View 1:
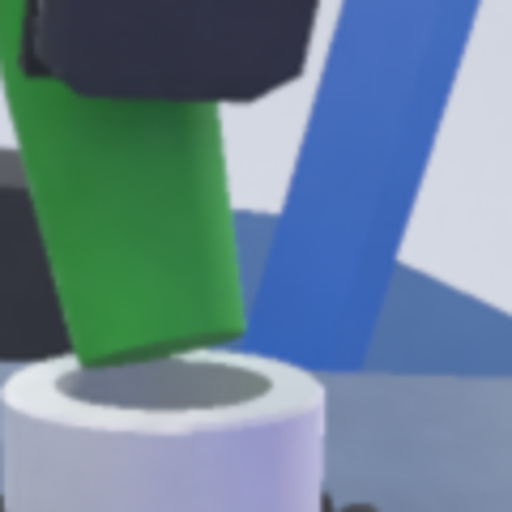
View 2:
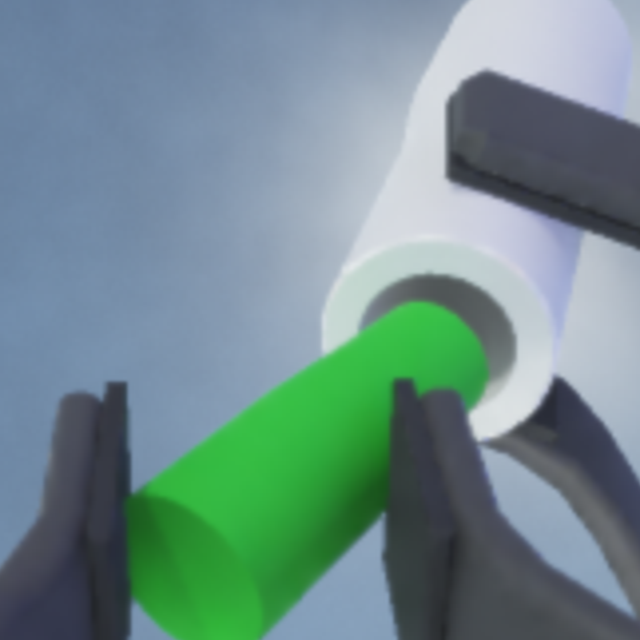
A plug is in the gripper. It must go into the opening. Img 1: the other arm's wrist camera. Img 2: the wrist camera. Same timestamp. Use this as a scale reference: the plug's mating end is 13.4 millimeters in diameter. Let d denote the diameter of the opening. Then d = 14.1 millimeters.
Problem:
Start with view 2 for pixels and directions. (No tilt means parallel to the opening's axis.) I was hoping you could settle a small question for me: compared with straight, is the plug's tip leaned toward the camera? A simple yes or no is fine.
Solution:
Yes
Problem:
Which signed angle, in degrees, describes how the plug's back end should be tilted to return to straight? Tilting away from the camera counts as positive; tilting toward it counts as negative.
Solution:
-9°
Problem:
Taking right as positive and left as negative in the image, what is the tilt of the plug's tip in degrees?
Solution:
20°
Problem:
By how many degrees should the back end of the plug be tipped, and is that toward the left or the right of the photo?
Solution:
20°, toward the right.
